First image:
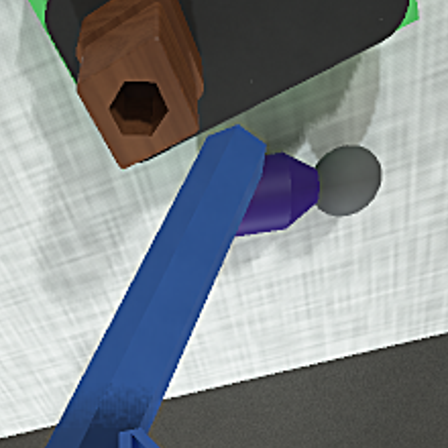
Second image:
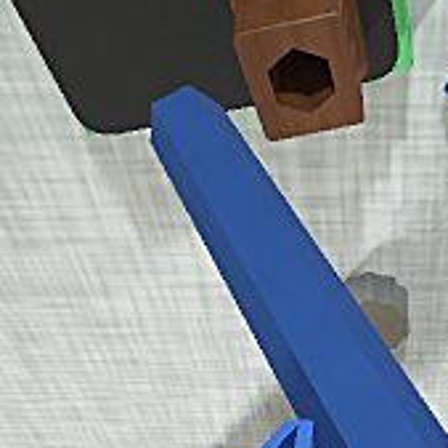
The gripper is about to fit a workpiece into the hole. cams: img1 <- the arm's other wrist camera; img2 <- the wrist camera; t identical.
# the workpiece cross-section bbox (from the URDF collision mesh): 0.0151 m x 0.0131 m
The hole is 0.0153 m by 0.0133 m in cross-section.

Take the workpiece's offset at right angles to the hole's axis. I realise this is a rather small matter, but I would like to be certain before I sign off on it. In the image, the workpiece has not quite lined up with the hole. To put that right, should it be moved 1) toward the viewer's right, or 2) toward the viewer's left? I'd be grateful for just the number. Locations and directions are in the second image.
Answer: 1
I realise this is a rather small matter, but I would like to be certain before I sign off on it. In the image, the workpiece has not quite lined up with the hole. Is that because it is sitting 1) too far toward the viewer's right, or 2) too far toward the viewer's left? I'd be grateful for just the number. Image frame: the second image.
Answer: 2
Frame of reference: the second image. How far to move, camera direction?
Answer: 1.4 mm away from the camera.
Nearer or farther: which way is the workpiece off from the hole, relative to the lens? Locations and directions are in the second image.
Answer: Nearer
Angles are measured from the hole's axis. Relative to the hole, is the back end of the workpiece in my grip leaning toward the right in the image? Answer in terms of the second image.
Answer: Yes
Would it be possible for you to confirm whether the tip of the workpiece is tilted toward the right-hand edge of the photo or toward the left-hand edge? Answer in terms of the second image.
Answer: It is tilted toward the left-hand edge.
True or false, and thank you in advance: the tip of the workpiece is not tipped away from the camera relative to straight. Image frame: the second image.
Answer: False
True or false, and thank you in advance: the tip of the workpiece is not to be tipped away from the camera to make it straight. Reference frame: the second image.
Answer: True
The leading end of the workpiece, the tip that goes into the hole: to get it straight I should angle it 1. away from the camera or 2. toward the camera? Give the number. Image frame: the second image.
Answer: 2
